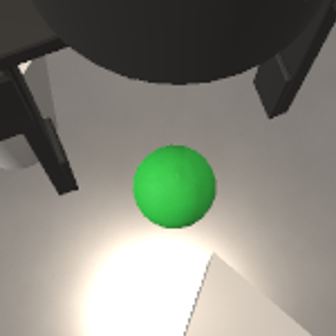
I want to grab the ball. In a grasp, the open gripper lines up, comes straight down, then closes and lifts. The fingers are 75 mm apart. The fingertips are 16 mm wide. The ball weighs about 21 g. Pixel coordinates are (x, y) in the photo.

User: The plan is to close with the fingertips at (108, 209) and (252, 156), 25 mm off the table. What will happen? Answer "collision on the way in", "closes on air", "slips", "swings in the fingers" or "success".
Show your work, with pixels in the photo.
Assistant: Way in: clear.
The fingers overlap it by 16 mm from their tips.
Width at the pads: 39 mm
Once gripped, the pads press on it about 10° from head-on.
Weight: about 21 g
Center of mass: (174, 187), 0 mm horizontally from the middle of where it's gripped
The pads can hold that.
Answer: success
